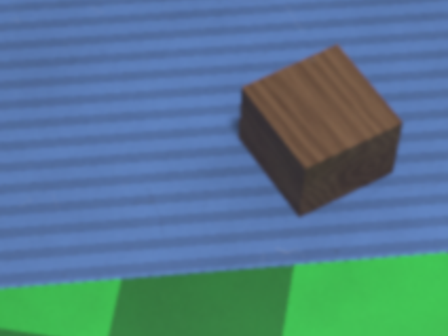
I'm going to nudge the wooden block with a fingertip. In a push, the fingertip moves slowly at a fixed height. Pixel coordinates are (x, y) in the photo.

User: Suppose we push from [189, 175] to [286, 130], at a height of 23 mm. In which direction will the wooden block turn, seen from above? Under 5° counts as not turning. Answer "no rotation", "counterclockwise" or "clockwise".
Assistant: no rotation
